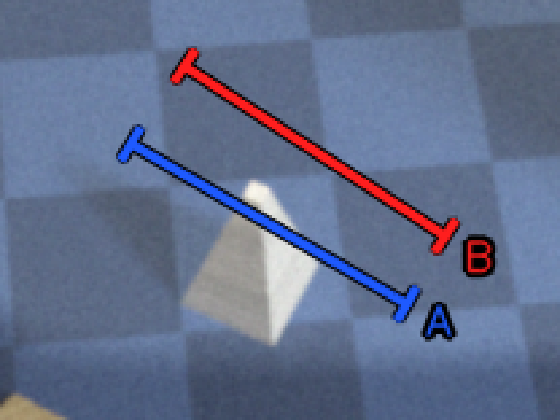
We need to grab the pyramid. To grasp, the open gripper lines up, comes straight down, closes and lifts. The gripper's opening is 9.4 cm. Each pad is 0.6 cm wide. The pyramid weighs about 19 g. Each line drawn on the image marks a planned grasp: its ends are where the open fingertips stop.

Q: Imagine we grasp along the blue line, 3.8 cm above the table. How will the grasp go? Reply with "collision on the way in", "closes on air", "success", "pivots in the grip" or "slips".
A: success
